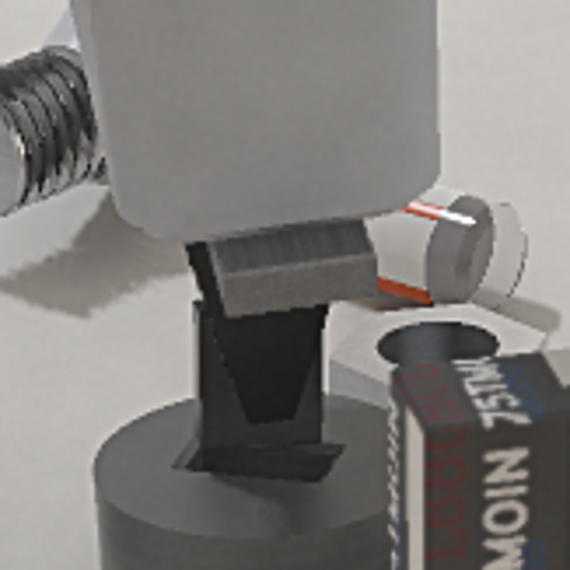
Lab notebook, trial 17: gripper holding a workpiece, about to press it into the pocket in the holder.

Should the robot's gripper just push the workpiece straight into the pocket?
No. Tilt the workpiece's top 2 degrees left and 9 degrees closer to the camera, pivoting on its bottom. Roll it 24 degrees clockwise, as seen from its top. Then slide it straight in.

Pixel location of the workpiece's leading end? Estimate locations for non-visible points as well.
[258, 439]

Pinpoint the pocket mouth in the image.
[258, 456]

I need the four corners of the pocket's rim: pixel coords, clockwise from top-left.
[201, 434], [336, 447], [316, 479], [179, 466]

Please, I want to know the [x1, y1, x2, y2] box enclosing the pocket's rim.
[179, 434, 336, 479]

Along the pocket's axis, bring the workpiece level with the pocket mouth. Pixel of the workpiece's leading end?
[258, 456]

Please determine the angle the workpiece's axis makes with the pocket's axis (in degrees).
9 degrees
